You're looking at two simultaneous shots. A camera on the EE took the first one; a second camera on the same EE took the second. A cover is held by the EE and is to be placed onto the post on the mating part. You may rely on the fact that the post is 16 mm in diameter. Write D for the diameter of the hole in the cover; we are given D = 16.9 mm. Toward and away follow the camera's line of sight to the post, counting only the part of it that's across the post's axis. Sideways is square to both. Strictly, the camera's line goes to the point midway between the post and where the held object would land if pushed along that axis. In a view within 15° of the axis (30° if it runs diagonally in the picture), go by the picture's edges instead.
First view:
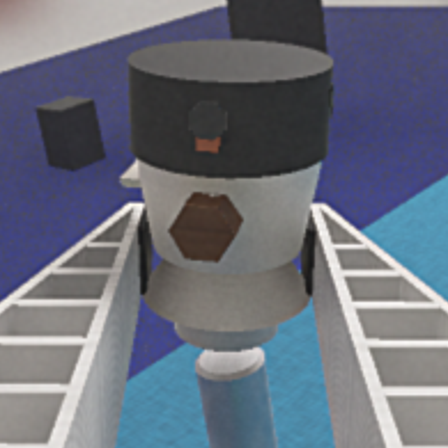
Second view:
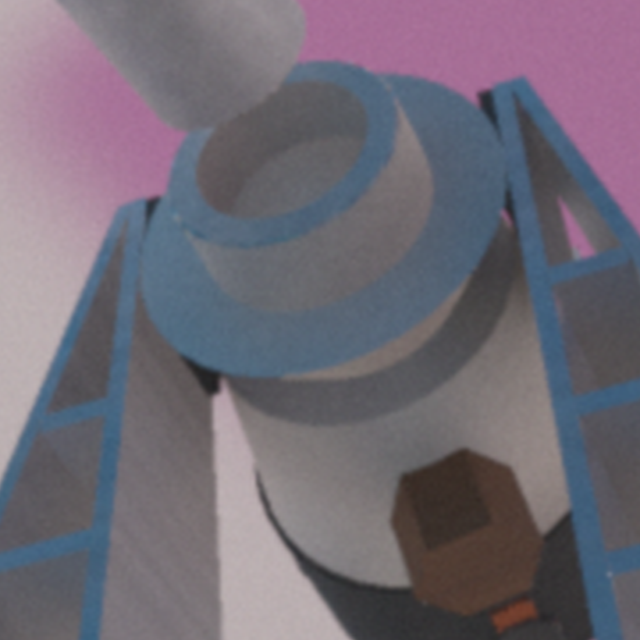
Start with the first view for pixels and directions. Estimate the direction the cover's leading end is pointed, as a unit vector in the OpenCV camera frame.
[-0.01, 0.93, 0.38]
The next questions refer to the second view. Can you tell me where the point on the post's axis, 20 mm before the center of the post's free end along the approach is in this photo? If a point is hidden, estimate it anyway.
(346, 204)
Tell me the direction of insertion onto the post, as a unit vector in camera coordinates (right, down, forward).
[-0.54, -0.68, -0.50]
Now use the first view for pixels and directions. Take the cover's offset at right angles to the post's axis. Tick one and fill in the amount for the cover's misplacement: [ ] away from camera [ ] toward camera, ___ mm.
Toward camera, 1.8 mm
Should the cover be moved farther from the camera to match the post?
Yes
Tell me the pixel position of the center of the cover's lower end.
(226, 326)
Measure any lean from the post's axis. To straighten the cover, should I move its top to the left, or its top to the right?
Top to the left
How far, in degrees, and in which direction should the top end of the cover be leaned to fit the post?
9° to the left
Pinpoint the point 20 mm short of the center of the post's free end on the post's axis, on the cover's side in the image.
(215, 278)
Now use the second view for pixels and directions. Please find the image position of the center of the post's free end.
(234, 68)
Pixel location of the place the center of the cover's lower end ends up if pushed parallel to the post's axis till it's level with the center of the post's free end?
(228, 84)
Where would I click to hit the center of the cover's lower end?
(280, 147)
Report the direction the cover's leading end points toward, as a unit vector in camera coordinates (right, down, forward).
[-0.40, -0.74, -0.55]
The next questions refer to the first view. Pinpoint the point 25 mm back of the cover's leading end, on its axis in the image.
(227, 222)
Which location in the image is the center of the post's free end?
(228, 356)
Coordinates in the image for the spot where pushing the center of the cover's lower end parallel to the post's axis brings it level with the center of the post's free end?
(231, 360)
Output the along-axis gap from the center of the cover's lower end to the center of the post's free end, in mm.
8.9
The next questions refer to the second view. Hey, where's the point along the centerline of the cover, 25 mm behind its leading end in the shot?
(375, 317)
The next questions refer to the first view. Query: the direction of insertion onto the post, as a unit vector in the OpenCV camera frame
[0.14, 0.92, 0.38]
